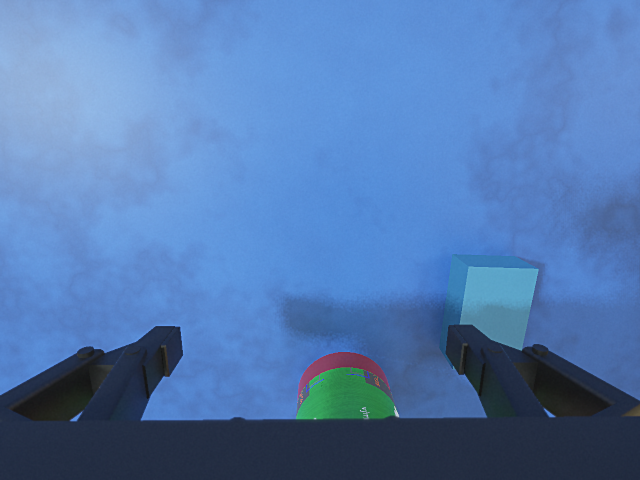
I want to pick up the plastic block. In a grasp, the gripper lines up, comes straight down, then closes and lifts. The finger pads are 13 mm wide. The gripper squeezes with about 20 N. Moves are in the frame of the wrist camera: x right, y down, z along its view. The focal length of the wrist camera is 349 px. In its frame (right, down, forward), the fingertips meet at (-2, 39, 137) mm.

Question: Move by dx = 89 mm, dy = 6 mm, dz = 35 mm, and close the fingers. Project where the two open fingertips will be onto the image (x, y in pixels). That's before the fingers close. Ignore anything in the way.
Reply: (390, 331) and (599, 330)

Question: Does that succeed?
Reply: No.

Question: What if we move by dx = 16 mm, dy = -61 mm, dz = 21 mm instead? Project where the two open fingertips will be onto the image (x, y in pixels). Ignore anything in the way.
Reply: (235, 192) and (464, 192)

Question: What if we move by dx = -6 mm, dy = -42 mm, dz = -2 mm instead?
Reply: (165, 231) and (434, 231)

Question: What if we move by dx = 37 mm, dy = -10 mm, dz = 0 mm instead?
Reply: (276, 313) and (539, 312)
